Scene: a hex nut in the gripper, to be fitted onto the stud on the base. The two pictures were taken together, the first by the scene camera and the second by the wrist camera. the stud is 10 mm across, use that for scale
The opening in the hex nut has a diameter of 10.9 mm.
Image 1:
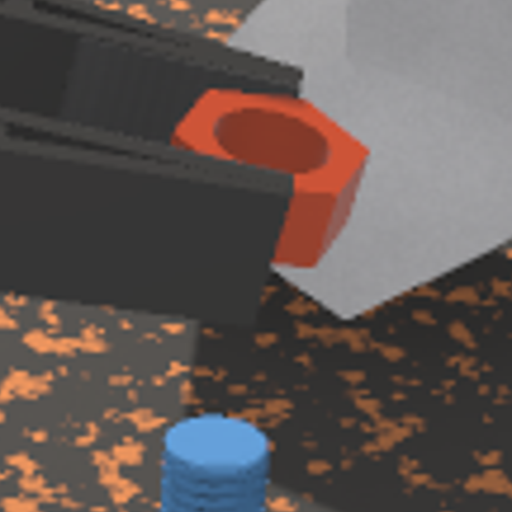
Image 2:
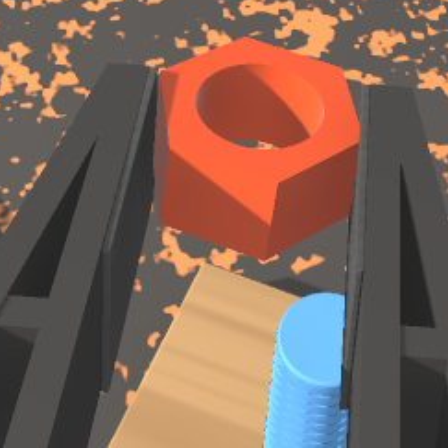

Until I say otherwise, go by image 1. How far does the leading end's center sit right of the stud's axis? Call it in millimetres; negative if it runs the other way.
1.4
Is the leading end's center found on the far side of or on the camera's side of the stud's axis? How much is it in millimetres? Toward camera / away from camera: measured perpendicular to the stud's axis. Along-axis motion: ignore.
8.8 mm to the far side
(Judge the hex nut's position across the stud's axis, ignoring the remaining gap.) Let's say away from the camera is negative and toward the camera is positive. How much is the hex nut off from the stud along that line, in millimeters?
-8.8 mm
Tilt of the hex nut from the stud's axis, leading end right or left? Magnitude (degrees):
10° left
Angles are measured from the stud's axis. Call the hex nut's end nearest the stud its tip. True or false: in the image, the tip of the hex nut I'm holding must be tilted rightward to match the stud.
True
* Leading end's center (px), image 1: [249, 216]
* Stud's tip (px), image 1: [216, 441]
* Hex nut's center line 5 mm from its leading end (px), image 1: [262, 172]
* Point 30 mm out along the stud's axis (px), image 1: [238, 163]
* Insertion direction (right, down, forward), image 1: [0.04, 0.83, 0.55]
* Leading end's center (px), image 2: [248, 182]
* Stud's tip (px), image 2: [328, 336]
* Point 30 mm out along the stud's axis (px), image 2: [361, 124]
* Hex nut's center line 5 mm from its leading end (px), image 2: [255, 137]
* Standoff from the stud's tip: 19.6 mm
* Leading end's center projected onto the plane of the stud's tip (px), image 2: [235, 315]
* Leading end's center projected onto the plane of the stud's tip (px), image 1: [235, 393]
